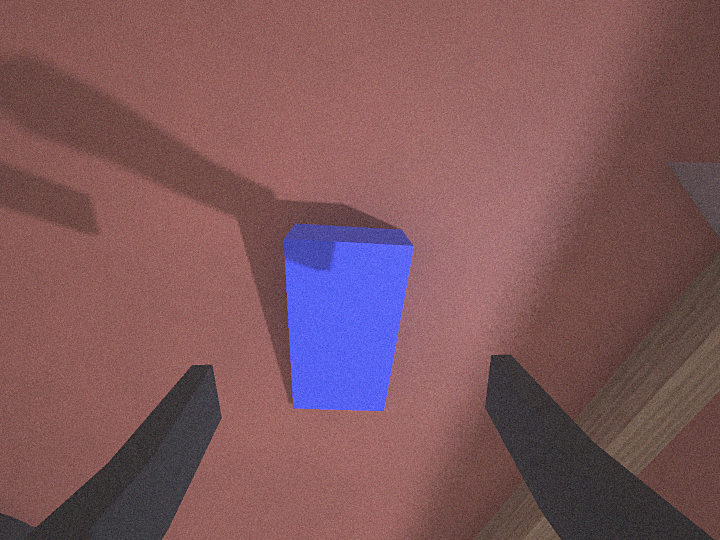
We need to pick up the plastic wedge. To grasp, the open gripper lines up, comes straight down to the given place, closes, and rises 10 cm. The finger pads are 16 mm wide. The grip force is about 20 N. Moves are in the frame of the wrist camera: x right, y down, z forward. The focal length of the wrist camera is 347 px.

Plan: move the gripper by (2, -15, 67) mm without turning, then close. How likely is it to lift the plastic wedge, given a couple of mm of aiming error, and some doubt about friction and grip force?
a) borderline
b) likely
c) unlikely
b
